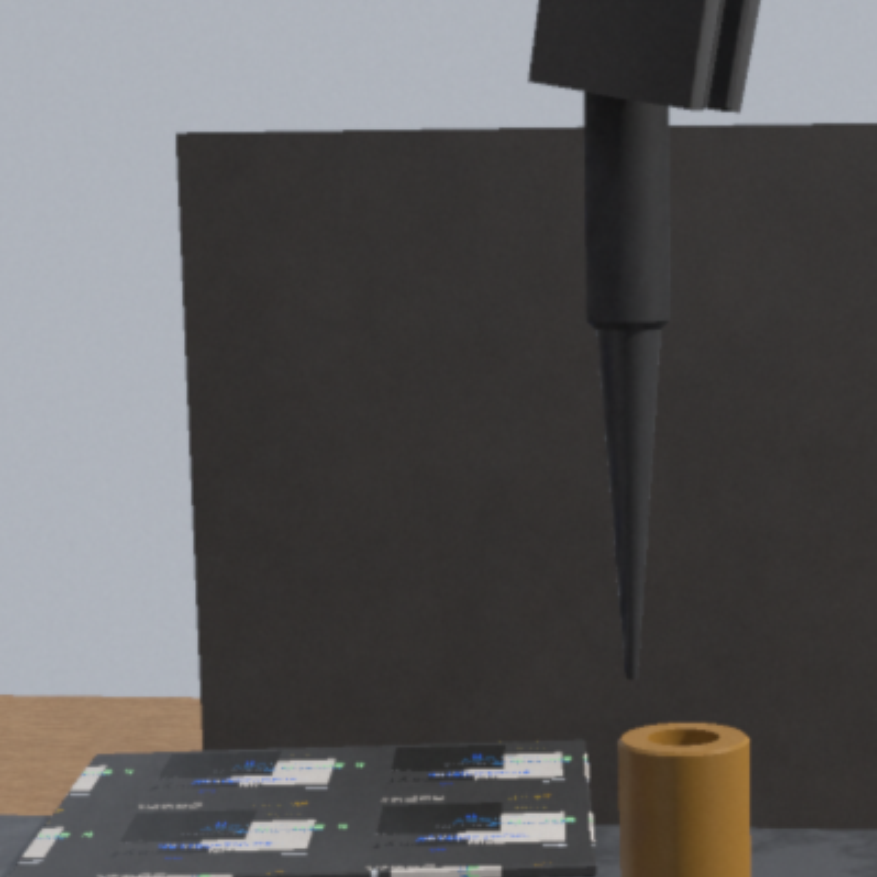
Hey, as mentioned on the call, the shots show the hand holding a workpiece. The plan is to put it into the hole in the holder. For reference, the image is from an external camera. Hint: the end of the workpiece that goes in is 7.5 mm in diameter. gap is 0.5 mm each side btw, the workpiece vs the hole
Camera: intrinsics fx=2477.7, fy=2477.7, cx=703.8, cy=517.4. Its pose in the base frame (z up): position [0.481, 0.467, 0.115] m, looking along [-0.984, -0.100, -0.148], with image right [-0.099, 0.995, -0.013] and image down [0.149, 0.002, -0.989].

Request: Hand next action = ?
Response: Swing the workpiece's tail end 2 degrees nearer to the camera, pivoting on its tip. Shift the workpiece 5.9 mm to the right and 3.1 mm nearer to the camera. Then guide it straight in.

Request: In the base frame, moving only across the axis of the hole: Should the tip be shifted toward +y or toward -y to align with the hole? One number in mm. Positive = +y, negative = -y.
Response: 6.2

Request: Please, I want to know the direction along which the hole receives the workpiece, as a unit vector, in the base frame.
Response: [0.00, 0.00, -1.00]

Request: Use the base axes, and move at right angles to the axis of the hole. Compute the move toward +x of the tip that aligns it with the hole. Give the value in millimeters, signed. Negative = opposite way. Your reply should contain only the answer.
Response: 2.4

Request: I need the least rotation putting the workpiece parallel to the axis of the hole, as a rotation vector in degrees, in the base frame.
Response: [0, 2, 0]

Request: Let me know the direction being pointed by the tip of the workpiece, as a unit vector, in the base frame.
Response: [0.04, 0.00, -1.00]
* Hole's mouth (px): [683, 737]
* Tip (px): [631, 678]
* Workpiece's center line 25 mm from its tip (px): [629, 464]
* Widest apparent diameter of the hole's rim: 73 px
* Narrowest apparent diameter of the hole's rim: 17 px
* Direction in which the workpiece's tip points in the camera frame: [0.01, 0.99, 0.11]
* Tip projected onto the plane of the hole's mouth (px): [632, 731]
